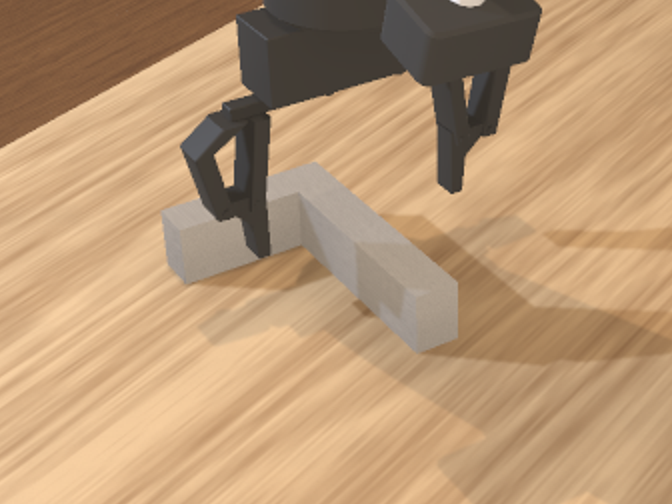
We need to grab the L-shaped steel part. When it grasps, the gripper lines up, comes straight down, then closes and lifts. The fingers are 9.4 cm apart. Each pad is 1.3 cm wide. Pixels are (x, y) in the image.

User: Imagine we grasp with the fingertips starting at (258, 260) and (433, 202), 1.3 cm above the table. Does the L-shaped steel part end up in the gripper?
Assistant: Yes.
